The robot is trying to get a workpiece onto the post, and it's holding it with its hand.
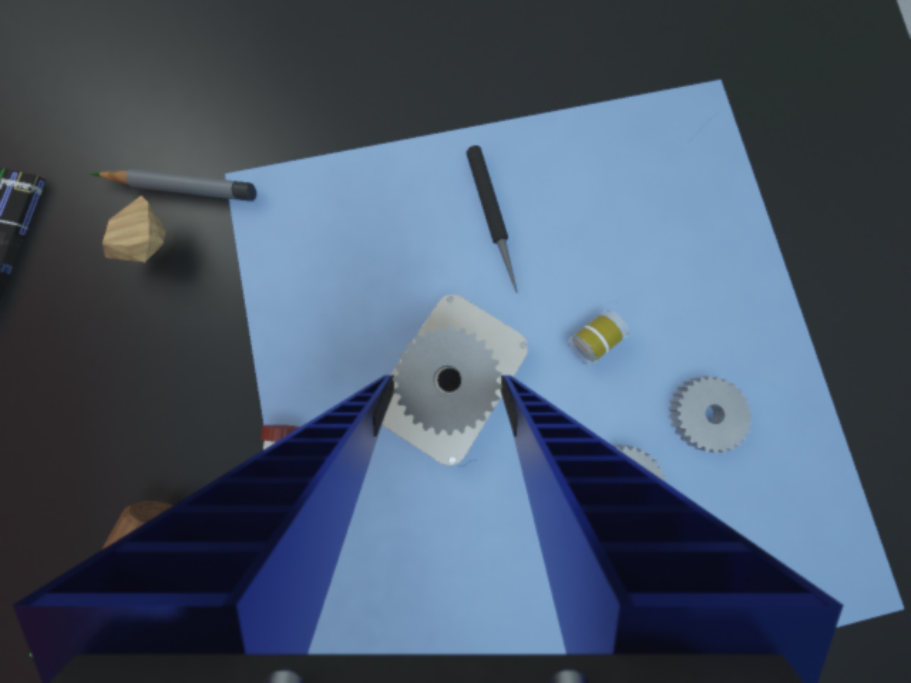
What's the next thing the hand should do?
Shift the workpiece 0.7 mm right and 0.5 mm up in the image. Then guide it straight on.
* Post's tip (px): (449, 380)
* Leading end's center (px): (448, 380)
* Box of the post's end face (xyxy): [437, 368, 461, 392]
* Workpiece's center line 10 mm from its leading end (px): (447, 379)
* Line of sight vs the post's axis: 2°
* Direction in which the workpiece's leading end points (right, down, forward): [0.00, 0.13, 0.99]

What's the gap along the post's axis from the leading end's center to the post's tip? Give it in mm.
Hard to tell when looking along the axis: probably 7 to 27 mm. A side view would help.
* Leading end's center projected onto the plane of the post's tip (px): (447, 381)
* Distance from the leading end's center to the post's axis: 0.9 mm
